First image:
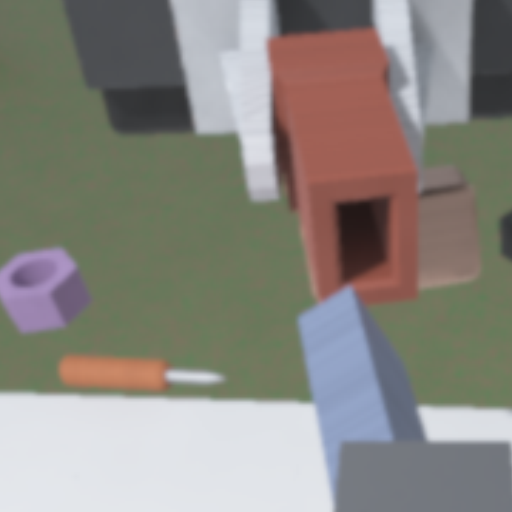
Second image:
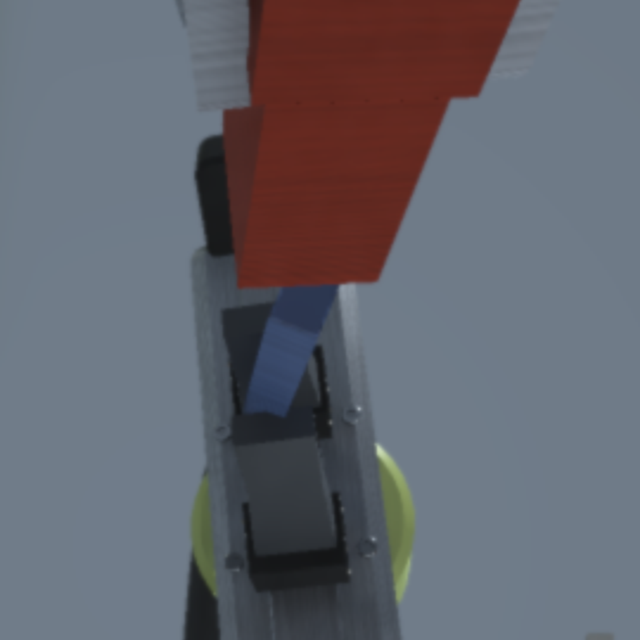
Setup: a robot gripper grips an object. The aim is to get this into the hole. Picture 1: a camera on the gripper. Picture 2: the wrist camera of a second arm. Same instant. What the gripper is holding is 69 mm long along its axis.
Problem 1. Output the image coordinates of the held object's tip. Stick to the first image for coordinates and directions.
(352, 339)
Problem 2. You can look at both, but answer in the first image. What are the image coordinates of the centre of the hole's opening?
(366, 245)
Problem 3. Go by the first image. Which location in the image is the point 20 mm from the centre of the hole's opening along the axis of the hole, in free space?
(390, 328)
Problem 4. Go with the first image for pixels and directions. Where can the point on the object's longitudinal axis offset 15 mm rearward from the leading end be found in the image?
(370, 409)
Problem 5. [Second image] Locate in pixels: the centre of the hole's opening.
(298, 201)
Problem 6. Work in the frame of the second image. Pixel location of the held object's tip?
(310, 286)
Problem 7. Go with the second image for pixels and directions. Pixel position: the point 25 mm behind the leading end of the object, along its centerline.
(288, 350)
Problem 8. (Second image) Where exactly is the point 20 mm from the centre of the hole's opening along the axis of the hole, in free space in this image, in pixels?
(277, 292)
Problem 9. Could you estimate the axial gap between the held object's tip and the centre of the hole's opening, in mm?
28
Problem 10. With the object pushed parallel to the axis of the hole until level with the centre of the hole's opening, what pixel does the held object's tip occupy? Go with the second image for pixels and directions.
(345, 160)
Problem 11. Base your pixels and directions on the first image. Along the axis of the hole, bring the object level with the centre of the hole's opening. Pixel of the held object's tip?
(323, 218)
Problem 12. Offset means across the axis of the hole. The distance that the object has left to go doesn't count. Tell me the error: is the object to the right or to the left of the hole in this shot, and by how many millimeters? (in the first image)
To the left, 5 millimeters
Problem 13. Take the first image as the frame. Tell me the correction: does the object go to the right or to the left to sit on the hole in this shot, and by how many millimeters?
To the right, 5 millimeters
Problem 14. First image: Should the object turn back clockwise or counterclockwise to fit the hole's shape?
clockwise
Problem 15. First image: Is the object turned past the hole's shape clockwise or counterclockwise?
counterclockwise
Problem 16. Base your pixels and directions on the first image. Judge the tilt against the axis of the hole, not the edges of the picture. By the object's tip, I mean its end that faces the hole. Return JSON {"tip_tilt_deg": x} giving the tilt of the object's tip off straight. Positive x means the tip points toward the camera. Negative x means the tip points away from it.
{"tip_tilt_deg": -6}
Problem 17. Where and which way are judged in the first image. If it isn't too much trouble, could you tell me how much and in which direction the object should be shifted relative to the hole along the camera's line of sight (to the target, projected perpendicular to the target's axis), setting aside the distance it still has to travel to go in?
6 mm away from the camera
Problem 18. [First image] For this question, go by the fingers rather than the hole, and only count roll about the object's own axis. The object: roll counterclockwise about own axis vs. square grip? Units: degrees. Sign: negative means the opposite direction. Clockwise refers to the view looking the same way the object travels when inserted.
27
